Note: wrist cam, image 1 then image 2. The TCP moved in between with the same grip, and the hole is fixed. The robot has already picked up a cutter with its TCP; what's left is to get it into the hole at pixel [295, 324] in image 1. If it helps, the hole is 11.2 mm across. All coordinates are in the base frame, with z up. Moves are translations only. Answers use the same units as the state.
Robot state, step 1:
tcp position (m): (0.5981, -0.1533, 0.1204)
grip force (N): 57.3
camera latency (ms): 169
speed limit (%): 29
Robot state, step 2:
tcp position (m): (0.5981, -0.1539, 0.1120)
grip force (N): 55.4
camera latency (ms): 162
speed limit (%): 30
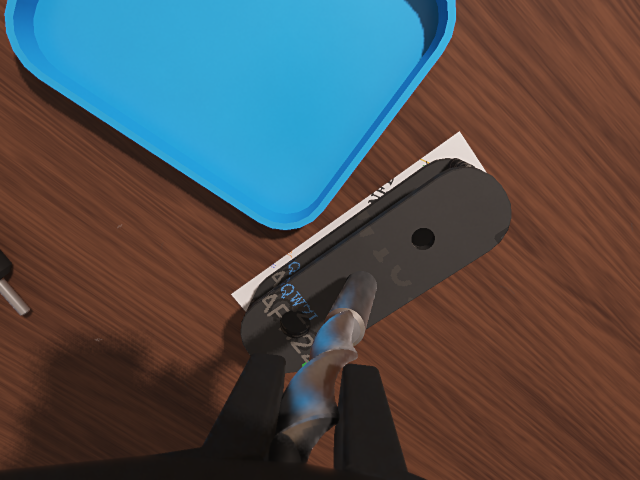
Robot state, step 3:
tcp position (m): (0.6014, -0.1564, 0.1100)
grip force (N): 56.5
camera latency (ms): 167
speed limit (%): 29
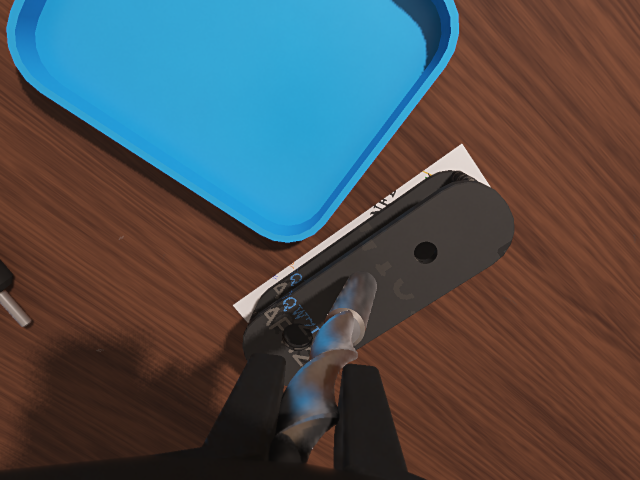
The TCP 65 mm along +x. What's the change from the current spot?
(0.0650, 0.0000, 0.0000)
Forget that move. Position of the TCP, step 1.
(0.5981, -0.1533, 0.1204)
